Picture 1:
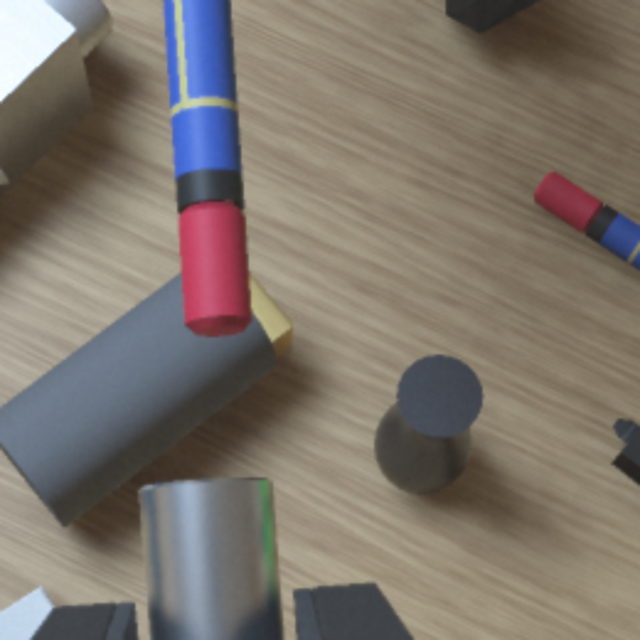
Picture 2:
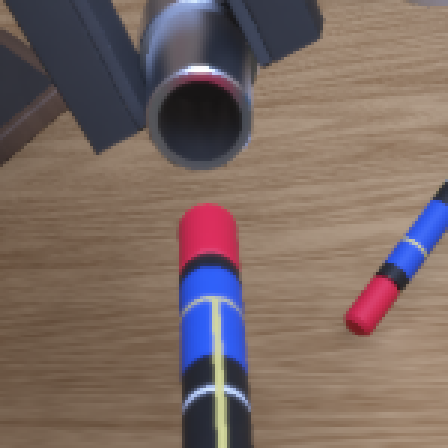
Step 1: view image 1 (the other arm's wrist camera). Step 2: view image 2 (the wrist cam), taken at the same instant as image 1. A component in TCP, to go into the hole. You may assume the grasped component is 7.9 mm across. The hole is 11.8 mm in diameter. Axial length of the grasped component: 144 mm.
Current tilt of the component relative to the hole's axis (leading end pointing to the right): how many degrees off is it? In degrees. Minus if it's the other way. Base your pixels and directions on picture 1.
0
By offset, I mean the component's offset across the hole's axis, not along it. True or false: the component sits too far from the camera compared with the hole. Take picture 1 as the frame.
True
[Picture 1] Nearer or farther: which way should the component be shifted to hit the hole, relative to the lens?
Nearer
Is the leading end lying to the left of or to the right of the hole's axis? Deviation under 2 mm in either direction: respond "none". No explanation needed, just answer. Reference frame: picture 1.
Right
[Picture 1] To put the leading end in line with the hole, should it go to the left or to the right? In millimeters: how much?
Left, 3 mm
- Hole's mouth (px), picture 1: (205, 483)
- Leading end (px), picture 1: (219, 331)
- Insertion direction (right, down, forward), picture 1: [0.07, 1.00, 0.01]
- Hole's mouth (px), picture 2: (200, 121)
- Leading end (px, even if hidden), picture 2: (207, 227)
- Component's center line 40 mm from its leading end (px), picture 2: (215, 388)
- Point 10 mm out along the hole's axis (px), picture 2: (200, 151)
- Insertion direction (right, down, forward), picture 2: [-0.04, -0.64, 0.77]
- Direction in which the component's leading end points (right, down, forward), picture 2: [-0.05, -0.67, 0.74]
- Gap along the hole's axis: 18 mm
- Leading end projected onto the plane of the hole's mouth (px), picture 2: (206, 171)
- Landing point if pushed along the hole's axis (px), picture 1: (230, 485)
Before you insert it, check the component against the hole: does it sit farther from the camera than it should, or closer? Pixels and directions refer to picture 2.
Farther
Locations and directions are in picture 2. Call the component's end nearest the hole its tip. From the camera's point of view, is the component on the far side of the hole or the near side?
The far side
